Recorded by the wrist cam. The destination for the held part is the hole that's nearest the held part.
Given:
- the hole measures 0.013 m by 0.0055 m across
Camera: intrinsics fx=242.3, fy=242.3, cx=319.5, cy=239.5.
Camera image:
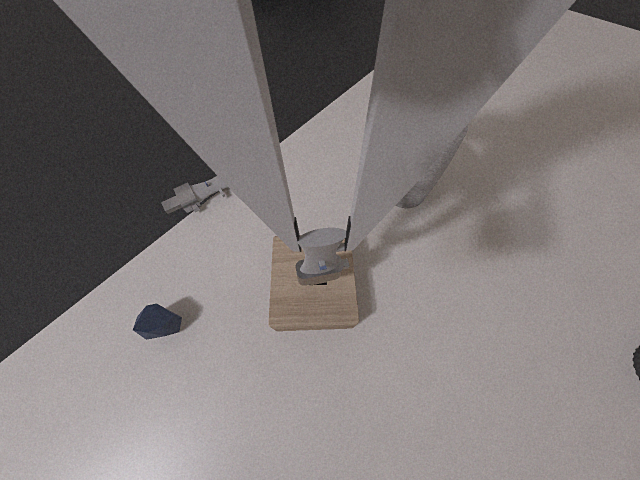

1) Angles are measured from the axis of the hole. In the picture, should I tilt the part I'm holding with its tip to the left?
No
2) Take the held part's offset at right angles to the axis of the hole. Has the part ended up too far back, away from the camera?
No
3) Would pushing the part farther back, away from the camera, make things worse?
No
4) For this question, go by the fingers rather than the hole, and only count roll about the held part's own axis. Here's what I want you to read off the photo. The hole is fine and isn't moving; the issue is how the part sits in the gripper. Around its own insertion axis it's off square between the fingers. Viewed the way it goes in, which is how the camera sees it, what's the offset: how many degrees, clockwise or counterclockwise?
11 degrees counterclockwise
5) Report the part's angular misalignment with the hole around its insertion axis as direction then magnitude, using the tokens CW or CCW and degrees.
CCW 10
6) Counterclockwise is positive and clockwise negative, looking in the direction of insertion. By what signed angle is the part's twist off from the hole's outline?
+10°
